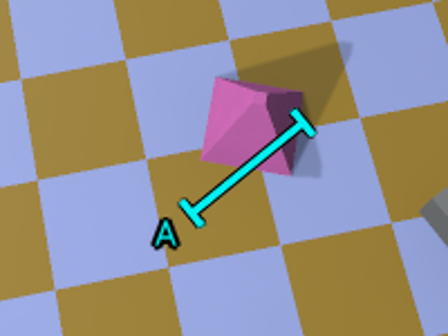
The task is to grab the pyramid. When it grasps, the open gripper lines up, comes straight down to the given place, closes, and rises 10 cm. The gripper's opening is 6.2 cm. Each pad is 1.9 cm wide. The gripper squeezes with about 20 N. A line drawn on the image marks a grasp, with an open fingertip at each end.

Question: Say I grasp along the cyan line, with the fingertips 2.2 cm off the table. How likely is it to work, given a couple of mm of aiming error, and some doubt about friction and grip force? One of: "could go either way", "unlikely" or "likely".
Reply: unlikely
